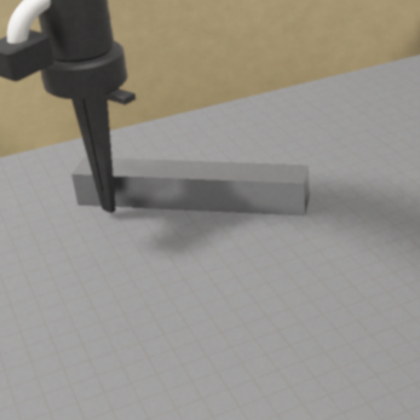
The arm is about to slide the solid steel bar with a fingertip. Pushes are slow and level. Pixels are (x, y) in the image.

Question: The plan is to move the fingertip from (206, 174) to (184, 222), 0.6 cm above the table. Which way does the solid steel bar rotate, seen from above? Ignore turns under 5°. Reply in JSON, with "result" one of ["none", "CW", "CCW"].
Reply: {"result": "CW"}
